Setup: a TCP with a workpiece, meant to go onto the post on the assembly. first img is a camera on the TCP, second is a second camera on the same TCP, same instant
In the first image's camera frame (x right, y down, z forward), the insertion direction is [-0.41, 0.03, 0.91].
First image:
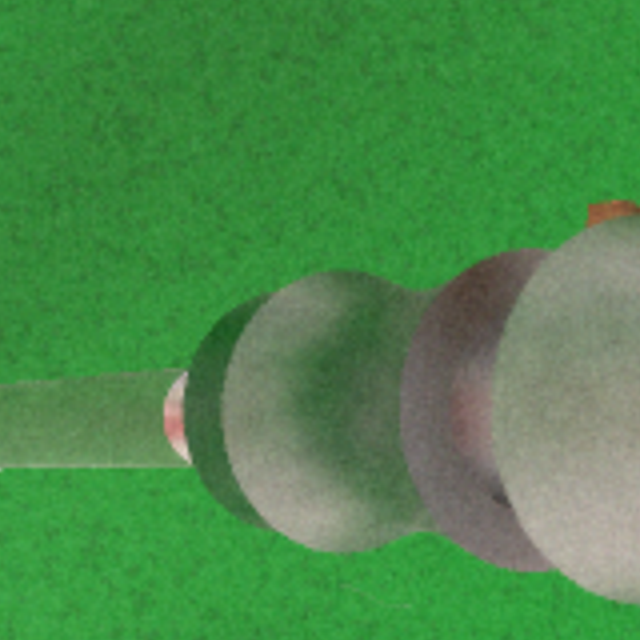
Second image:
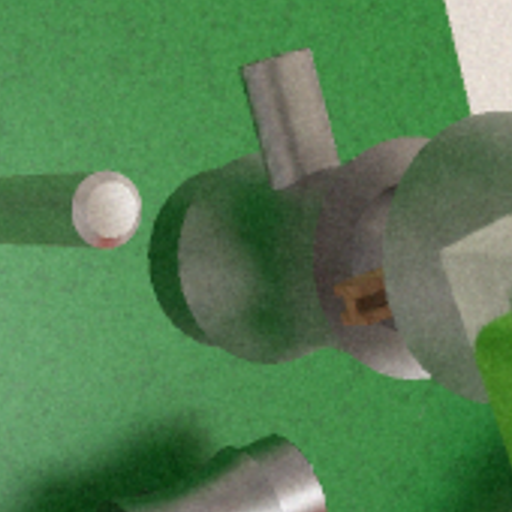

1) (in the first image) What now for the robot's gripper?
Shift the workpiece 5.8 mm away from the camera. Then slide it straight on.
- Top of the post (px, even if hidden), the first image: [215, 415]
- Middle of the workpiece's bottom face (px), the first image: [287, 411]
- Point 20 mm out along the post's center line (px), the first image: [323, 410]
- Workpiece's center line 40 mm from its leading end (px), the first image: [588, 409]
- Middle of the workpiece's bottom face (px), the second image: [226, 257]
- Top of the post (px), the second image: [111, 209]
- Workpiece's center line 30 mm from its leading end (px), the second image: [388, 257]
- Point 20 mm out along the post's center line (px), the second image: [190, 209]
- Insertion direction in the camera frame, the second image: [-0.41, -0.02, 0.91]
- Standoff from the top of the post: 24.0 mm
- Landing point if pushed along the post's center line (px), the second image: [129, 252]
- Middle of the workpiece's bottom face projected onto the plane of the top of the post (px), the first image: [160, 418]
